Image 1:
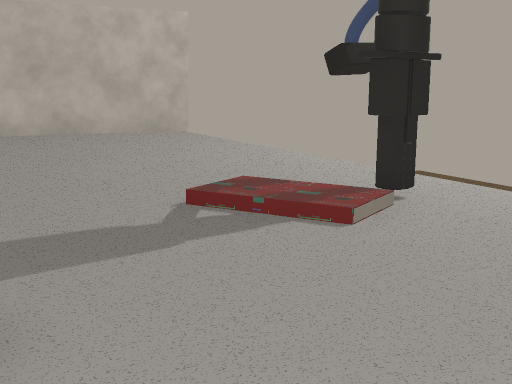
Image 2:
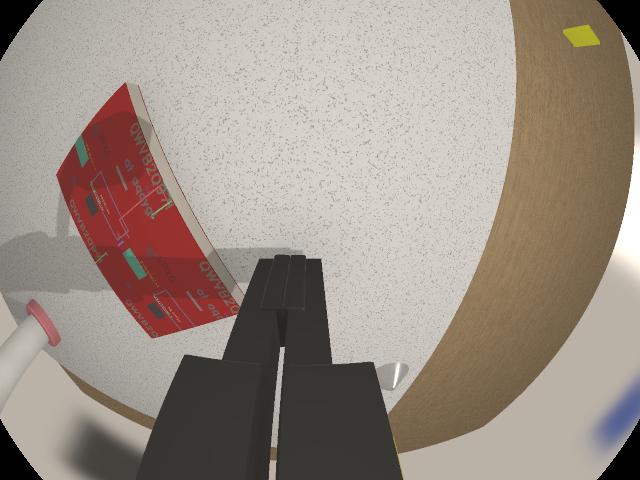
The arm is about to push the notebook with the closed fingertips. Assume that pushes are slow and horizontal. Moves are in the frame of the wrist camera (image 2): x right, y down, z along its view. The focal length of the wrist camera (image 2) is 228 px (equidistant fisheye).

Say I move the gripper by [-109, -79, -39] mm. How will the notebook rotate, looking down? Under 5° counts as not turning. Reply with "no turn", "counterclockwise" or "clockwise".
counterclockwise

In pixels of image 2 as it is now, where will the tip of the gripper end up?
[108, 136]

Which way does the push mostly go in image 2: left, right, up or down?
left
